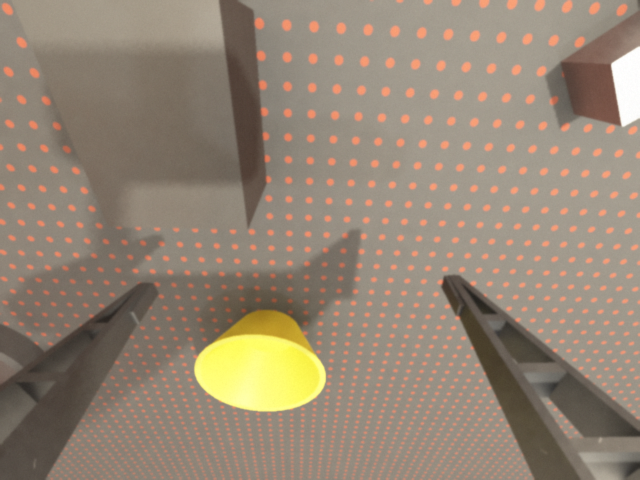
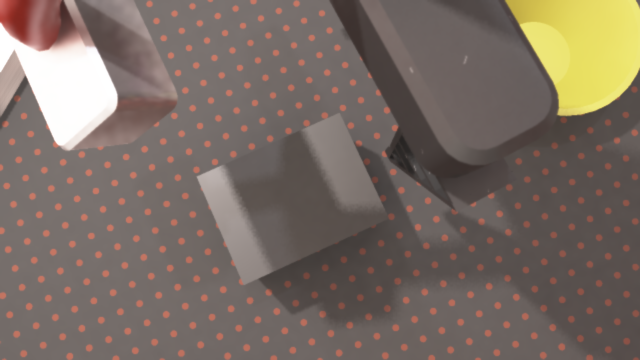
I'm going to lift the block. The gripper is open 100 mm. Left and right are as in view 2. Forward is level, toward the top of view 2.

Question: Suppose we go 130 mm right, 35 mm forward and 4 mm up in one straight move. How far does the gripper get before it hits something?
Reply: All the way
